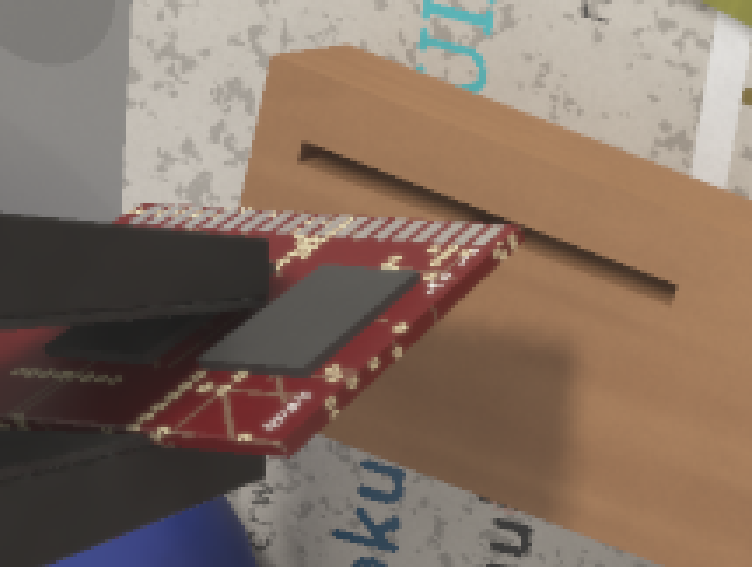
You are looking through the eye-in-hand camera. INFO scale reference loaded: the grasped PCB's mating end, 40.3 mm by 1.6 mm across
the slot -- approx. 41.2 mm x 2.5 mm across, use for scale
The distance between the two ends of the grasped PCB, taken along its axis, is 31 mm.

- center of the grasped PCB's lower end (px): x=331, y=220
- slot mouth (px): x=487, y=223
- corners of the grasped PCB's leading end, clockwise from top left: x=147, y=201, x=520, y=224, x=524, y=239, x=153, y=216
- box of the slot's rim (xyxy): [297, 140, 677, 306]
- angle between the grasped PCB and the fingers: 33°
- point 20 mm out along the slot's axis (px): x=365, y=276
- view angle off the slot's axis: 32°
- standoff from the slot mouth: 10.5 mm
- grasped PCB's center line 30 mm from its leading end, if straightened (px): x=54, y=315
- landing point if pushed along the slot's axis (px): x=397, y=196
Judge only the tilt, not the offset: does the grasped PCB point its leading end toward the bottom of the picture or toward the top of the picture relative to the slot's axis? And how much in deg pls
up, 13°
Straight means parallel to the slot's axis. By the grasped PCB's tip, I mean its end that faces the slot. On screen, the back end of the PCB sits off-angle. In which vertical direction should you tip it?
Up
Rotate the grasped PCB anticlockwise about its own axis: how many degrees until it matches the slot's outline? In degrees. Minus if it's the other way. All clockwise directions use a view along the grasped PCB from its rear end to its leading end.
-21
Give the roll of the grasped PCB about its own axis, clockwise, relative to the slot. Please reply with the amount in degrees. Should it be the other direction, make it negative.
-21
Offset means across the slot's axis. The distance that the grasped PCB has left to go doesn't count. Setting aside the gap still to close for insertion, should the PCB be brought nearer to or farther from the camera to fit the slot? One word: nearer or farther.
nearer
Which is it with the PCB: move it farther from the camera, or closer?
Move it closer to the camera, 7.8 mm.
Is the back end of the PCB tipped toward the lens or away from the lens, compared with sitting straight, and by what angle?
Away from the lens, 12°
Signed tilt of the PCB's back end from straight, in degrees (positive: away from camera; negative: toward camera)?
+12°
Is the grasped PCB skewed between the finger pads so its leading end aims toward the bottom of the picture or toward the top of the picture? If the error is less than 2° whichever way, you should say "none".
up
